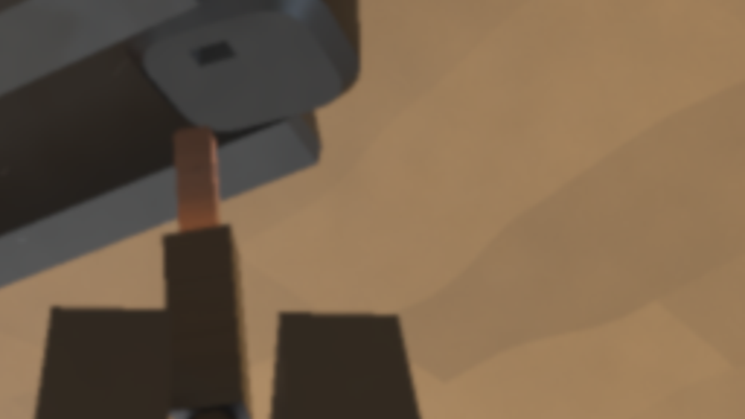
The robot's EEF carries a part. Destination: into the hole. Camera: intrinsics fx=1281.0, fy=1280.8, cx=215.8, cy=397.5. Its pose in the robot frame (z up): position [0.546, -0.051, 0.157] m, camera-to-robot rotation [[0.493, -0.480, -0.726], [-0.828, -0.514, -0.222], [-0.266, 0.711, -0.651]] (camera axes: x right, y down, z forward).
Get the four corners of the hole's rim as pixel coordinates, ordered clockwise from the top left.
[187, 51], [225, 40], [237, 56], [199, 66]
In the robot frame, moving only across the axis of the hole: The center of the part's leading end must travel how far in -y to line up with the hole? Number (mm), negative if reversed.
0.5
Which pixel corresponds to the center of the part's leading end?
[194, 134]
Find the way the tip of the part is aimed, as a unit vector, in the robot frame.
[0.01, 0.37, -0.93]
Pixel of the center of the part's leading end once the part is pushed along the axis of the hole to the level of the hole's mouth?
[196, 66]
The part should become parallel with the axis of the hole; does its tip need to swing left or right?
right
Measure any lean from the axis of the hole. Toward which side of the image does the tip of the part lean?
Left
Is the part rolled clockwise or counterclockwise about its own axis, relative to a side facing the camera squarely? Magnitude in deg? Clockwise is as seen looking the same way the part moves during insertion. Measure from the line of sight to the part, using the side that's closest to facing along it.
Can't tell exactly from this view: somewhere between 4 degrees counterclockwise and 34 degrees counterclockwise. I'd look again from closer, or from another side.
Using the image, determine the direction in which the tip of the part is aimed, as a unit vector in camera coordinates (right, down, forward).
[-0.06, -0.85, 0.52]
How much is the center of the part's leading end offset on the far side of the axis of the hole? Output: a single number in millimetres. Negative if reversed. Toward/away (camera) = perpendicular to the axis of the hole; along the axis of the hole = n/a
2.1
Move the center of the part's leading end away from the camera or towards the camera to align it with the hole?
towards
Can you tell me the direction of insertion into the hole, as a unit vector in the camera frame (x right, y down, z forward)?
[0.02, -0.93, 0.37]
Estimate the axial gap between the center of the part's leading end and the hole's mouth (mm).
7.7
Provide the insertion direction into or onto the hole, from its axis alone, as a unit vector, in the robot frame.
[0.19, 0.38, -0.91]
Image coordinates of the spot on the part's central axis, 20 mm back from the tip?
[204, 306]
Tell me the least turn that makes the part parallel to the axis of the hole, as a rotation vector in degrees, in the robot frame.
[1, -10, -4]
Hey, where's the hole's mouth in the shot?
[212, 53]
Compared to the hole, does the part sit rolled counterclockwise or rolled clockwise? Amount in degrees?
Hard to tell from this view: somewhere between 40 degrees clockwise and 10 degrees clockwise. I'd look again from closer, or from another side.
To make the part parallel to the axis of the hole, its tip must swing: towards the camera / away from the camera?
towards
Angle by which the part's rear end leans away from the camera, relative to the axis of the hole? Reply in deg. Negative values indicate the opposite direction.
-10
